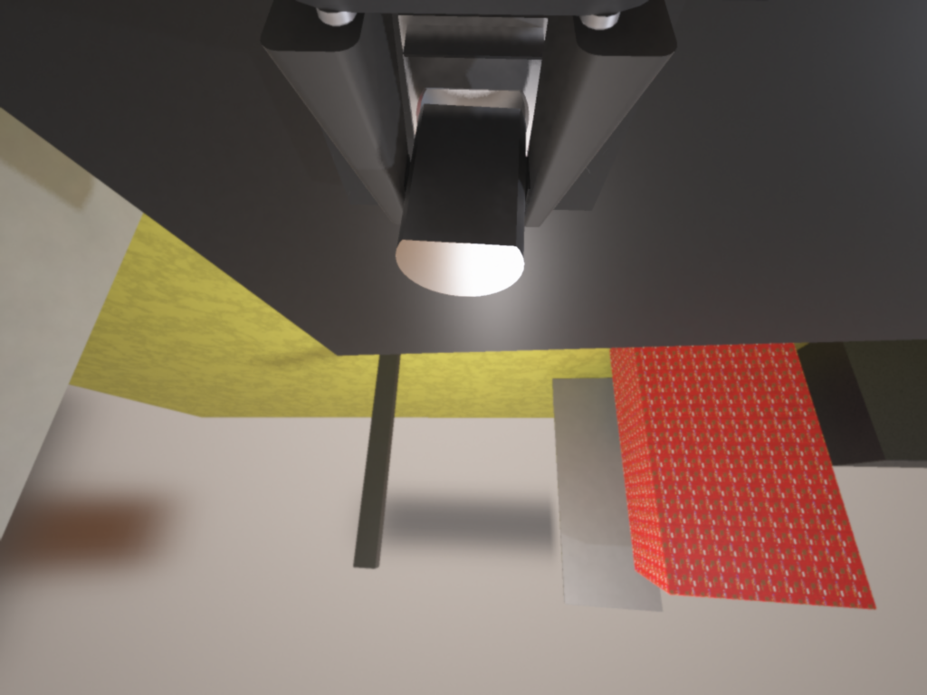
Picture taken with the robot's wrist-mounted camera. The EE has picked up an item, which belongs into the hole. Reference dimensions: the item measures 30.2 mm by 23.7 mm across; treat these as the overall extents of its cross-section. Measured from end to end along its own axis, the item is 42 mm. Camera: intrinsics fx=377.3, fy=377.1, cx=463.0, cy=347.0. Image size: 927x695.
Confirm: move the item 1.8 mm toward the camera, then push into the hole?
Not yet. That move goes the wrong way. Tilt the item's back end 2° right, pivoting on its leading end. Shift the item 1.8 mm away from the camera. Then guide it straight in.
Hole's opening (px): [472, 122]
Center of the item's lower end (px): [471, 135]
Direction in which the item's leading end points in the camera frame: [0.08, -0.93, 0.35]
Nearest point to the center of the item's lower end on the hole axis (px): [471, 141]
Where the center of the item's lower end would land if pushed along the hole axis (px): [472, 116]
